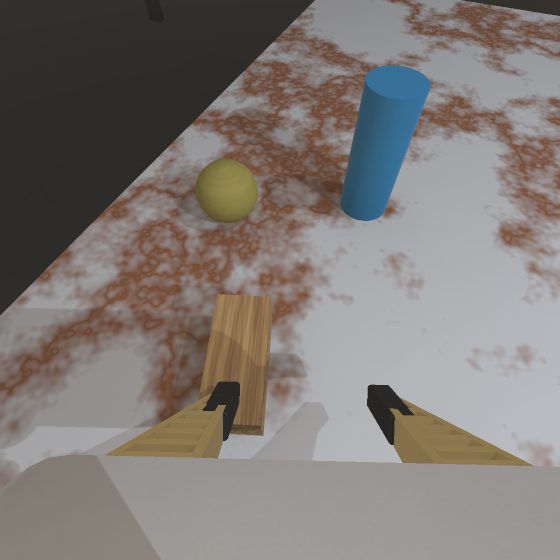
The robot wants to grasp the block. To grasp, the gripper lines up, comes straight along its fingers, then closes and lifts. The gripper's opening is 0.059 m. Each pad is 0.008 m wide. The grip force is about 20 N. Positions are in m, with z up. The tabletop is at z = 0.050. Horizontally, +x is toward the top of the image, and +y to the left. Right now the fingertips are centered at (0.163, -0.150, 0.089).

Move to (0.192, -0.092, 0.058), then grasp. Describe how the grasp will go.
A finger hits the block on the way in.

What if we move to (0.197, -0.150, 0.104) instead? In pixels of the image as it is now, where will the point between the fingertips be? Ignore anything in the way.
(302, 314)

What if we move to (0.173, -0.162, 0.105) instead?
(331, 362)

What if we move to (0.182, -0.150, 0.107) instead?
(304, 341)

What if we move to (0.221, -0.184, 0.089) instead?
(359, 286)

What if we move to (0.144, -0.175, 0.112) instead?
(373, 430)

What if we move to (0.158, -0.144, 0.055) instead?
(287, 419)

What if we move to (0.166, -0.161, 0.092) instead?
(325, 386)
